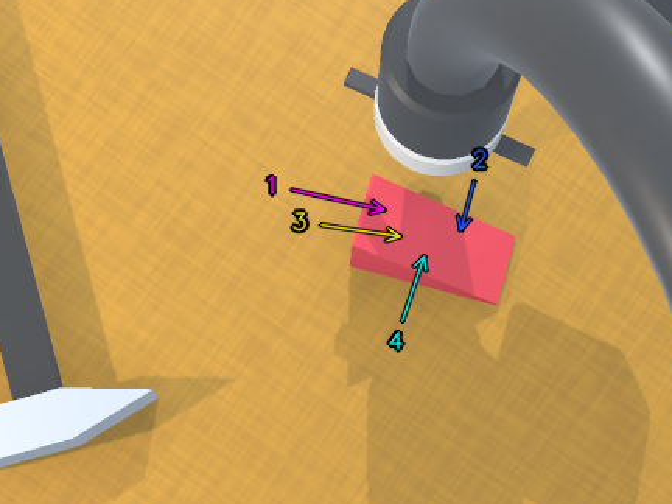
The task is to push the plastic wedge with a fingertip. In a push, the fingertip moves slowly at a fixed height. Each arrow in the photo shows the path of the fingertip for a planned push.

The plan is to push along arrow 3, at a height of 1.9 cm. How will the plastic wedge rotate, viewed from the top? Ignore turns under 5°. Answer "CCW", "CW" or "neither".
neither
